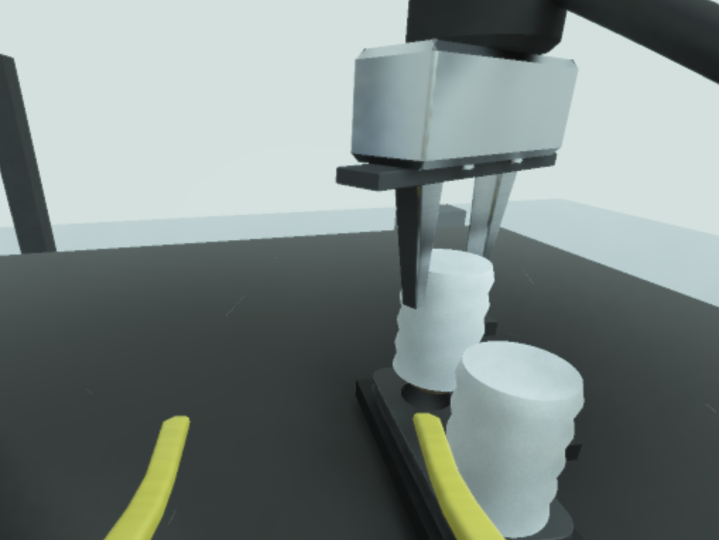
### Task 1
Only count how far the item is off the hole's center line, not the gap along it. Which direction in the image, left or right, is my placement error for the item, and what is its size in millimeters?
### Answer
Right, 1.8 mm
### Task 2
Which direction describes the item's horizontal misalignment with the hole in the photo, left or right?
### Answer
Right
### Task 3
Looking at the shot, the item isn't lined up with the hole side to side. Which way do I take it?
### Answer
Left
